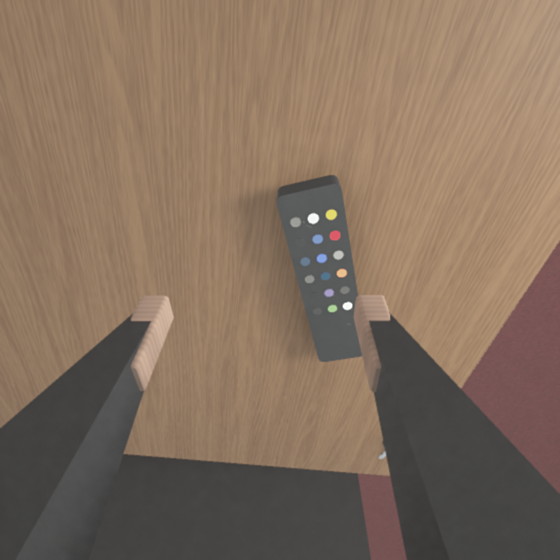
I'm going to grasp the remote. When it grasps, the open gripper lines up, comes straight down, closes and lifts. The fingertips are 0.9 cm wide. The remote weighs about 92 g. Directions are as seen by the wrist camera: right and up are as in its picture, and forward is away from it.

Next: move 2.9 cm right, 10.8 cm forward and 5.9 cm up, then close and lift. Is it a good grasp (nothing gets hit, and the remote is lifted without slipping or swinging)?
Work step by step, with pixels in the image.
Open fingertips: (261, 208) and (364, 207)
Their height above the table: 0.6 cm
Way in: clear.
The fingers overlap it by 1.1 cm from their tips.
Width at the pads: 4.5 cm
Once gripped, the pads press on it about 10° from head-on.
Weight: about 92 g
Center of mass: (327, 282), 6.2 cm horizontally from the middle of where it's gripped
The pads can hold that.
Answer: Yes.
